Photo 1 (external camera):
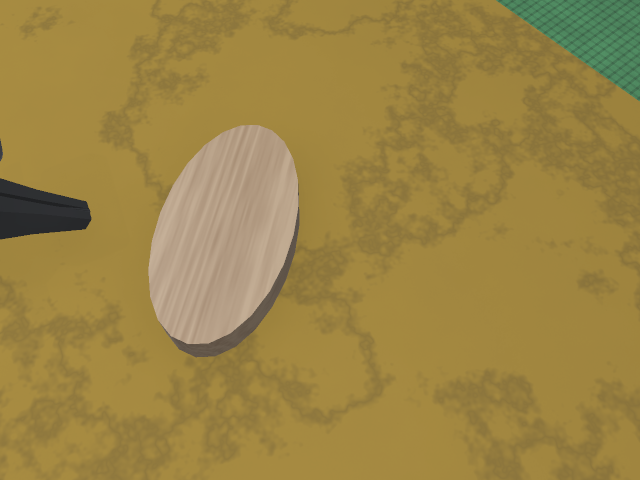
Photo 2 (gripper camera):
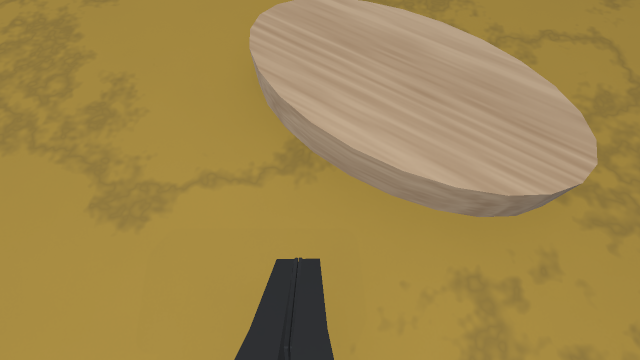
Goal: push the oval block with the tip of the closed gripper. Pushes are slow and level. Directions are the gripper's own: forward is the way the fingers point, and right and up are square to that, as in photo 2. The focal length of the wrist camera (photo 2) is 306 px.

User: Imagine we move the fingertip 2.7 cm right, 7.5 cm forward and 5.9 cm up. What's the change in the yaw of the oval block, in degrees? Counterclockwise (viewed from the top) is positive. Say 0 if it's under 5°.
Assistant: -39
